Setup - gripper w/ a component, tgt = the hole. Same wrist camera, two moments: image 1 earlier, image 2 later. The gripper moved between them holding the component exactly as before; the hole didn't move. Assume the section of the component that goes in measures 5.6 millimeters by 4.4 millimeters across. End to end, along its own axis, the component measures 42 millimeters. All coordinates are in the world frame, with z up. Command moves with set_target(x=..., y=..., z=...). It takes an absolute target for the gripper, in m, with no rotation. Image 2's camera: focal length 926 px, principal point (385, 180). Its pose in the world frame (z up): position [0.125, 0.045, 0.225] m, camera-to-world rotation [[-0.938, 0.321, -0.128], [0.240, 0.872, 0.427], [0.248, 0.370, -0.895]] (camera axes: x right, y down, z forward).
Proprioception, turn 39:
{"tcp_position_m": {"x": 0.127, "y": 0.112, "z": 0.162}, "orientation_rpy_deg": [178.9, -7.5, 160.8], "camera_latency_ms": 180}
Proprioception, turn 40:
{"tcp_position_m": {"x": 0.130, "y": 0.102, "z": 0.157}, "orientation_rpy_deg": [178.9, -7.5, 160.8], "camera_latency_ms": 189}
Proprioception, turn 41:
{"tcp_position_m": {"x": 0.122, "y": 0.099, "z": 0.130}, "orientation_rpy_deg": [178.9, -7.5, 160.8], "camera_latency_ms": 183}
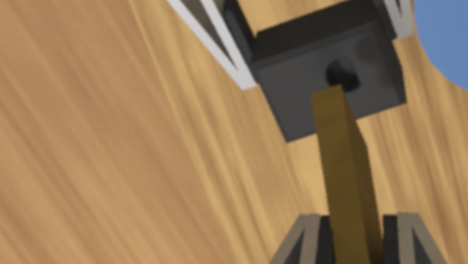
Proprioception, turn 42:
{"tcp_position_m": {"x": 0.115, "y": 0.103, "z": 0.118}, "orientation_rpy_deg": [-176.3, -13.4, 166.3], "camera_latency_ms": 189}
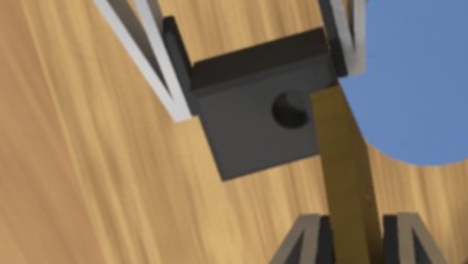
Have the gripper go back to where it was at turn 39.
set_target(x=0.127, y=0.112, z=0.162)
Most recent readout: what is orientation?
[-176.3, -13.4, 166.3]
